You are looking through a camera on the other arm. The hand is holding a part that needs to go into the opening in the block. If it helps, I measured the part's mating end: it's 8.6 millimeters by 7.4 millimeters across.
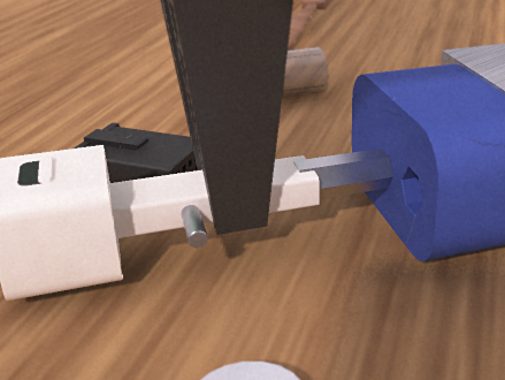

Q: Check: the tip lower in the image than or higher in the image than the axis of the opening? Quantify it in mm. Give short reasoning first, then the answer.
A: Tip at (385, 168), opening at (411, 191)
Gap along the axis ≈ 0.1 mm
Pushed straight in, it lands at (386, 167)
Its miss has a component of 27.0 px toward the top of the picture
Scale that way ≈ 4.9 px/mm
Offset = 27.0 / 4.9 = 5.5 mm
Answer: 5.5 mm higher
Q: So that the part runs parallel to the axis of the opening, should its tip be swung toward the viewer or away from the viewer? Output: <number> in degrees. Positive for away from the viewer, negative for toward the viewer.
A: 0
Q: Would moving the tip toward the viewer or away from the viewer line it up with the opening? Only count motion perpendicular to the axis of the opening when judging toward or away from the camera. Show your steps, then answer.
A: Tip at (385, 168), opening at (411, 191)
Gap along the axis ≈ 0.1 mm
Pushed straight in, it lands at (386, 167)
Its miss has a component of 21.3 px away from the viewer
Scale that way ≈ 1.8 px/mm
Offset = 21.3 / 1.8 = 11.8 mm
Answer: toward
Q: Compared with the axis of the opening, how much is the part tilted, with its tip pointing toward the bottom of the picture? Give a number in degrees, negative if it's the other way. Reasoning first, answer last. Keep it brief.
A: Tip at (385, 168)
50 mm back along its center line: (144, 205)
If it were straight, that would be at (144, 205)
The difference has a component of 0.0 px toward the bottom of the picture
At about 5.21 px/mm, that's 0.0 / 5.21 = 0.0 mm
Its tail end leans asin(0.0 / 50) = 0° that way
Answer: 0
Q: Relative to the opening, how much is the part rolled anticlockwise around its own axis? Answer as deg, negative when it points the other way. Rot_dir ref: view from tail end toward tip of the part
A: 0
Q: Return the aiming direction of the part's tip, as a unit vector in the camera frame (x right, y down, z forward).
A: [0.95, -0.14, 0.29]
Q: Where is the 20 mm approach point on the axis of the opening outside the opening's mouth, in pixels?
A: (314, 207)
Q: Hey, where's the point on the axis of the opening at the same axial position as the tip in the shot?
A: (410, 191)
